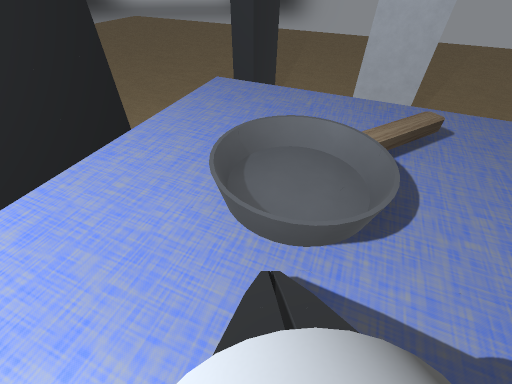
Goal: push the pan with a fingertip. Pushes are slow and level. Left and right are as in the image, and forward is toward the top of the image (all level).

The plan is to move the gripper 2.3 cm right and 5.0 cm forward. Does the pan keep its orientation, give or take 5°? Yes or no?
Yes
